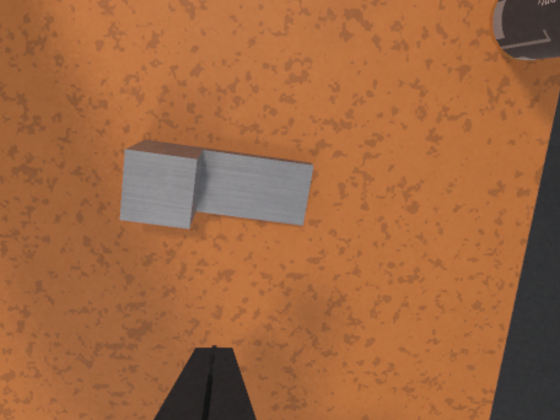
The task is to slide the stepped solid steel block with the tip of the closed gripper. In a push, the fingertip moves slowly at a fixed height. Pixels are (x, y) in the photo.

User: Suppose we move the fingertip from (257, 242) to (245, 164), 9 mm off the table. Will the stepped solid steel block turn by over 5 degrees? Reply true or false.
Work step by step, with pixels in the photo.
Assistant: In the photo, it goes mostly up.
The center of mass is at (194, 182).
The push's line passes right of the center of mass.
Pushing up, right of the center of mass, turns it counterclockwise.
Answer: true
